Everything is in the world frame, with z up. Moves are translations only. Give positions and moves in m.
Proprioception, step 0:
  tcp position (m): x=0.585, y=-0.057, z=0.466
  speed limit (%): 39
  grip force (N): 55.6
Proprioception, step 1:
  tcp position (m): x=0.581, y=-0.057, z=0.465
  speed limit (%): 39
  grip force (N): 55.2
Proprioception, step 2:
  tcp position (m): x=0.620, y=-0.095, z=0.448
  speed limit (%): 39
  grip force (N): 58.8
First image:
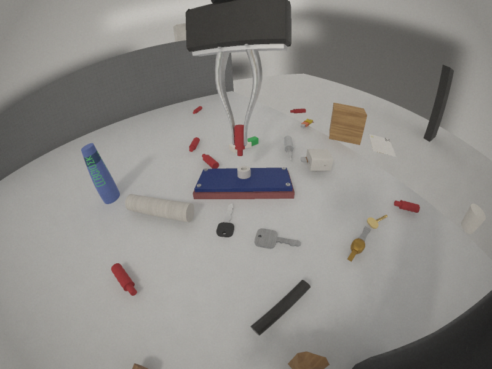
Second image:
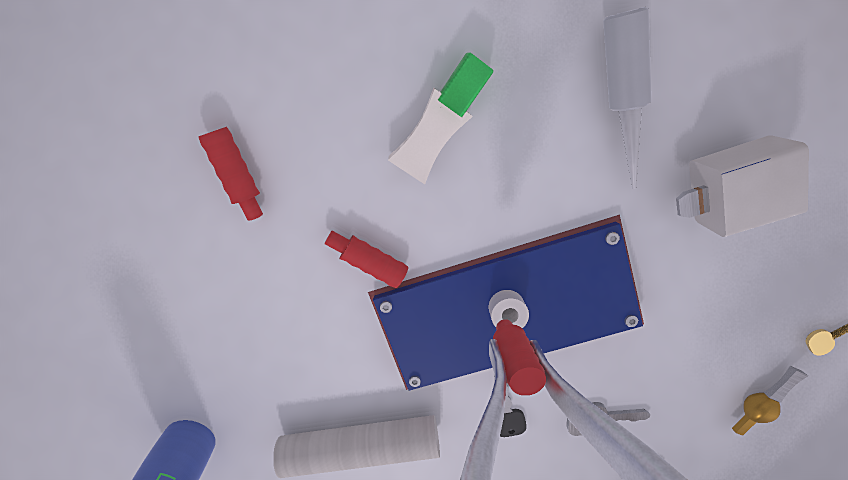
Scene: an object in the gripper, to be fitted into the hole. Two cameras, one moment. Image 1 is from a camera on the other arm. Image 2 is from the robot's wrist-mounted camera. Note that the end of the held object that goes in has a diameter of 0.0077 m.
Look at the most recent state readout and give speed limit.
39%
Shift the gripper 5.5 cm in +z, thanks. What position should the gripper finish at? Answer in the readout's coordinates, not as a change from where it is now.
x=0.620, y=-0.095, z=0.503
